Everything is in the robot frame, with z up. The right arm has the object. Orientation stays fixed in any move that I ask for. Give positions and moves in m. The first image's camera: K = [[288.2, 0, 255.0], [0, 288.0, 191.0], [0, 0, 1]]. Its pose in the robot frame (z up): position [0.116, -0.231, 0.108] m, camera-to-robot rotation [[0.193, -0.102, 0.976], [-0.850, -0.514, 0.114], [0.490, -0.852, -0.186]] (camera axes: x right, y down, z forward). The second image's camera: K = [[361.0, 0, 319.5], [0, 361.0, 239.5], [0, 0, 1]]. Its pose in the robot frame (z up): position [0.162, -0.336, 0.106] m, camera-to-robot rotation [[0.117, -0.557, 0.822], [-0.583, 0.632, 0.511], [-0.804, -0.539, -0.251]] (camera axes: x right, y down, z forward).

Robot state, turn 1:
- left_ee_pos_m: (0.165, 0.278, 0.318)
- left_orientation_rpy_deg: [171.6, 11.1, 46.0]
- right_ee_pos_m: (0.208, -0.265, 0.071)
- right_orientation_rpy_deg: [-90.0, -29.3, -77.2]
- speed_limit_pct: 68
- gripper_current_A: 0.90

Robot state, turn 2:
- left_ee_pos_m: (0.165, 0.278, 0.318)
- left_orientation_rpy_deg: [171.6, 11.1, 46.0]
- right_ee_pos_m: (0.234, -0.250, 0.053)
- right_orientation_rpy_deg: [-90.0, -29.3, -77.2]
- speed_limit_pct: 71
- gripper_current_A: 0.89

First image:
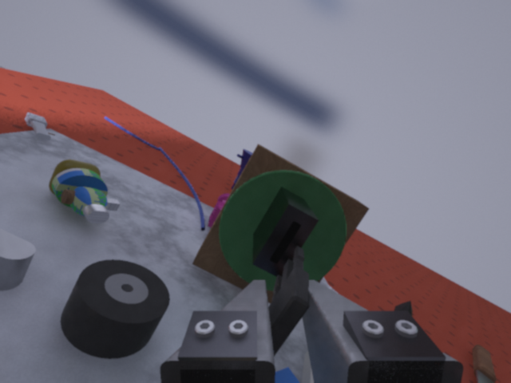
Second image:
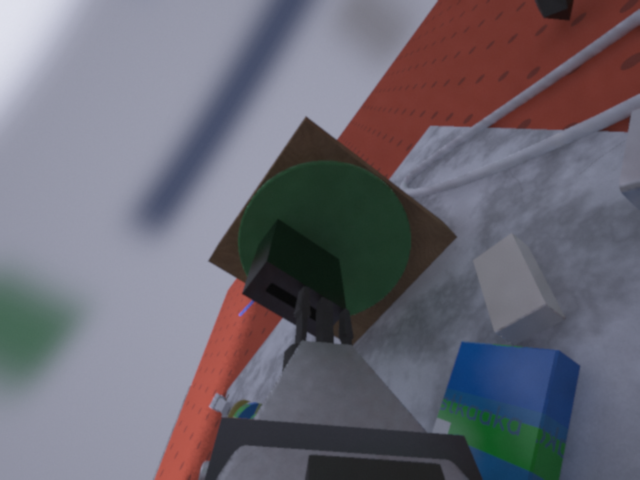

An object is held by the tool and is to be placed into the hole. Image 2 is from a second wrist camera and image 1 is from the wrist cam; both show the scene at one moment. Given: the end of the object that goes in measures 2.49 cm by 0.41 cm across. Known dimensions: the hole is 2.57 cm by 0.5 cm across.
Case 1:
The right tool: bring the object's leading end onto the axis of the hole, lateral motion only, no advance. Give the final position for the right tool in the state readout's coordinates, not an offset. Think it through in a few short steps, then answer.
Now at (0.234, -0.250, 0.053)
Move by (-0.002, 0.008, 0.009)
x: 0.234 - 0.002 = 0.232
y: -0.250 + 0.008 = -0.242
z: 0.053 + 0.009 = 0.062
Answer: (0.232, -0.242, 0.062)
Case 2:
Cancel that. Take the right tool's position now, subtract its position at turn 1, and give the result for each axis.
(0.026, 0.015, -0.018)
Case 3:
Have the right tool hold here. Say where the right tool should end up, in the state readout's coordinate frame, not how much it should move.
(0.234, -0.250, 0.053)
